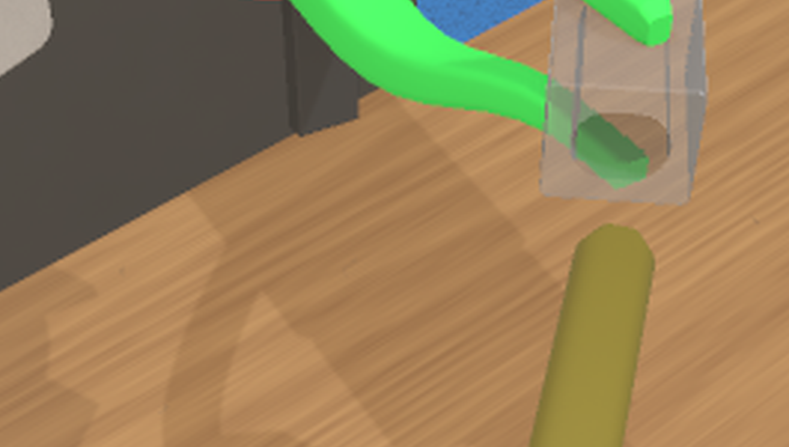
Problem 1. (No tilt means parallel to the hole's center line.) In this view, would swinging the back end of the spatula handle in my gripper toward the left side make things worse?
Yes

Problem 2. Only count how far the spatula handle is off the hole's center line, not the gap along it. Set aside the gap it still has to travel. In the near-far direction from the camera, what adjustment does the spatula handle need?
Move it farther from the camera.

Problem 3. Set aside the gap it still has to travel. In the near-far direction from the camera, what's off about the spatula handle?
It's too near the camera.

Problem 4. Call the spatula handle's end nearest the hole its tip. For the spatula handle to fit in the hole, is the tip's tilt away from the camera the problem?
No

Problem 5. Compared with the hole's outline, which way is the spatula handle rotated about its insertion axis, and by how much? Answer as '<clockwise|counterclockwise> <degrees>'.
clockwise 5
